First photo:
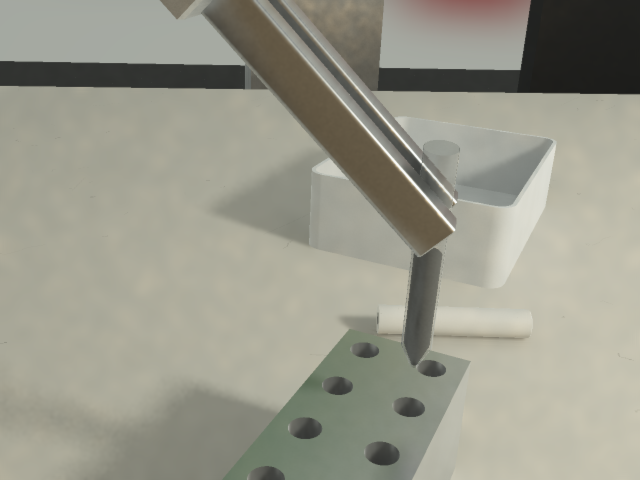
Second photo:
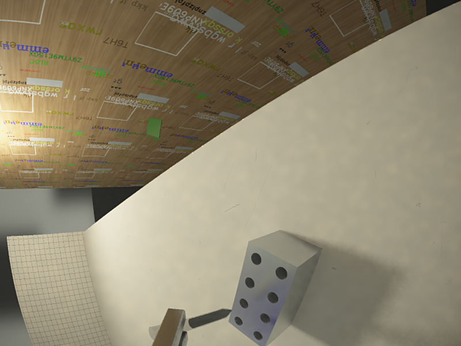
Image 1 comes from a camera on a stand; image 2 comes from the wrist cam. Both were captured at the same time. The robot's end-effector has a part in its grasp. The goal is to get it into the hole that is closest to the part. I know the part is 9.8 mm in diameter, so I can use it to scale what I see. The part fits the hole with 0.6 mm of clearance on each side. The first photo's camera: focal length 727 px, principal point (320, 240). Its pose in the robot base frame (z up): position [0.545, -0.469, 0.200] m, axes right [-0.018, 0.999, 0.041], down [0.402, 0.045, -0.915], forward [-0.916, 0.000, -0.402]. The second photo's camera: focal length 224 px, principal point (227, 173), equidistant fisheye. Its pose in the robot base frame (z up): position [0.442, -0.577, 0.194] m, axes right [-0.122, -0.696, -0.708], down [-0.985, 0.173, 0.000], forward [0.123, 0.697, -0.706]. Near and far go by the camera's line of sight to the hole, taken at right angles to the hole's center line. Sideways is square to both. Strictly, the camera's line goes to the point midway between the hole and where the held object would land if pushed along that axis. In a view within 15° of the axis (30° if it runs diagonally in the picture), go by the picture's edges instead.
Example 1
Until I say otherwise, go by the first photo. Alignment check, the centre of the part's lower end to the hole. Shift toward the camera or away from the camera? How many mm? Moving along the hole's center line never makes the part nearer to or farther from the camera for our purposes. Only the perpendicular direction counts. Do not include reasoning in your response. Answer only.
0.0 mm

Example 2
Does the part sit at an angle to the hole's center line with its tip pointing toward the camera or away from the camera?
away

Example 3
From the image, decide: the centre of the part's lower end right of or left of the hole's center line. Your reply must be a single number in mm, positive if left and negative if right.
-0.2

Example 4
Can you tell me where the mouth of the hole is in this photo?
(408, 407)

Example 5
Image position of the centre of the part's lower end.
(413, 365)

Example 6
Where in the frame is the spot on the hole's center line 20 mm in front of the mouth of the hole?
(414, 356)

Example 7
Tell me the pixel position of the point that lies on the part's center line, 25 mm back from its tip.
(421, 304)

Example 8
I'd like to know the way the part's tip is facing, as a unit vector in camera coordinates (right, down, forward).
[-0.03, 0.84, 0.54]

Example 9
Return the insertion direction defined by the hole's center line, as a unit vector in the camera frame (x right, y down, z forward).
[-0.04, 0.91, 0.40]

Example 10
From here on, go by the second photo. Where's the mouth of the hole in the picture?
(243, 303)

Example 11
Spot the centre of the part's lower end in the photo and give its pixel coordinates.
(231, 310)

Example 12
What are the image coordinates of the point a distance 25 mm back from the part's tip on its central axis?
(210, 317)

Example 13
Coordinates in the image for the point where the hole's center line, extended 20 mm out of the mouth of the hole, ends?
(228, 312)

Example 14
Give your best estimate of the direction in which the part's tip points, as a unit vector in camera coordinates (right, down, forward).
[0.71, 0.16, 0.69]

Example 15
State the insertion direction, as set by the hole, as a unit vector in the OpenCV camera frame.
[0.71, 0.00, 0.71]

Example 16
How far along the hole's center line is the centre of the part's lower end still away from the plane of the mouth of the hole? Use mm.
16.7 mm

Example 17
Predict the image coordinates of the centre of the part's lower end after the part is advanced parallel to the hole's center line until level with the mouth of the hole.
(243, 303)

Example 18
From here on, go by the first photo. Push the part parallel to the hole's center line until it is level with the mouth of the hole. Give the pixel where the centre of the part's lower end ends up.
(409, 407)

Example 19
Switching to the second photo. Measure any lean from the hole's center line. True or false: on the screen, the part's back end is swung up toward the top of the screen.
True

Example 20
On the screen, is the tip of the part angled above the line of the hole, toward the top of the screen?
No
